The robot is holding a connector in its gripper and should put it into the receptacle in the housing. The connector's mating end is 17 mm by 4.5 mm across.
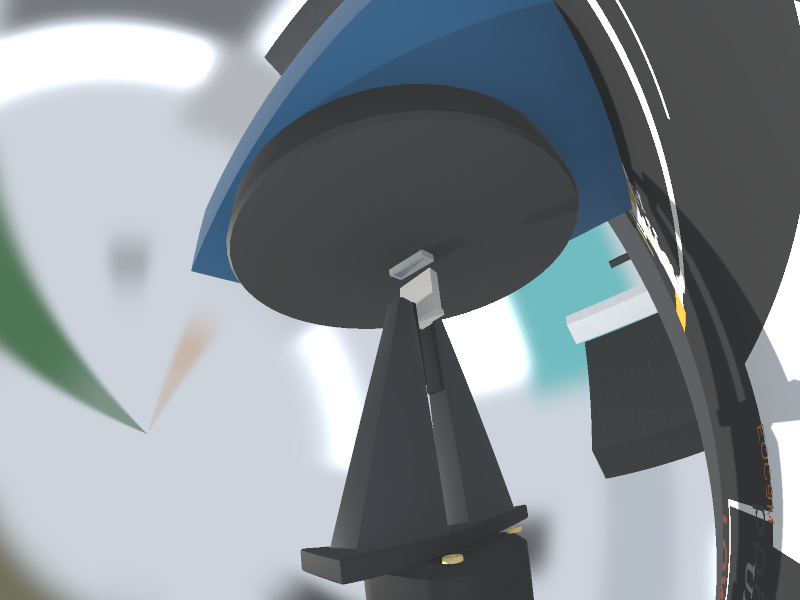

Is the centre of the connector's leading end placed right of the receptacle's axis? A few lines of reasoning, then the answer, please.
Leading end at (417, 280), receptacle at (411, 268)
Gap along the axis ≈ 6.9 mm
Pushed straight in, it lands at (415, 266)
Its miss has a component of 4.1 px right
Scale that way ≈ 2.31 px/mm
Offset = 4.1 / 2.31 = 1.8 mm
So: Yes
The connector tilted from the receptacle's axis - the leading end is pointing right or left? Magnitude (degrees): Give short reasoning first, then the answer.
Leading end at (417, 280)
20 mm back along its center line: (420, 317)
If it were straight, that would be at (425, 325)
The difference has a component of 4.1 px left
At about 2.59 px/mm, that's 4.1 / 2.59 = 1.6 mm
Its rear end leans asin(1.6 / 20) = 5° that way, so its leading end points right
So: 5 deg right
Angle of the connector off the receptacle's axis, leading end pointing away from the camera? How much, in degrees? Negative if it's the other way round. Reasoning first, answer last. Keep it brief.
If it were straight, the connector would be seen about 63° from end-on
It's seen about 44° from end-on
Its rear end leans 63 - 44 = 19° toward the camera, so its leading end points away from the camera
So: 19
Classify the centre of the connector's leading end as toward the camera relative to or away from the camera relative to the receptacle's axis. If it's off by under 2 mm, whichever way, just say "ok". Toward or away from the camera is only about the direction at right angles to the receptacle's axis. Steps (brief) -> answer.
Leading end at (417, 280), receptacle at (411, 268)
Gap along the axis ≈ 6.9 mm
Pushed straight in, it lands at (415, 266)
Its miss has a component of 1.4 px toward the camera
Scale that way ≈ 1.13 px/mm
Offset = 1.4 / 1.13 = 1.2 mm
So: ok
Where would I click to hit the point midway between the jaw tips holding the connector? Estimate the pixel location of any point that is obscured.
(416, 309)
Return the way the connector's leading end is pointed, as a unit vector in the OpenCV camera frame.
[-0.01, -0.74, 0.68]
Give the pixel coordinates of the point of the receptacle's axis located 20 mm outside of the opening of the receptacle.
(418, 310)
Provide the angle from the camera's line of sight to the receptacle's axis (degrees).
61
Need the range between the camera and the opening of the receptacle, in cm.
13.5 cm
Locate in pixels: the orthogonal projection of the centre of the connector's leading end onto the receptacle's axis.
(414, 282)
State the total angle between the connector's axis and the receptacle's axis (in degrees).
20
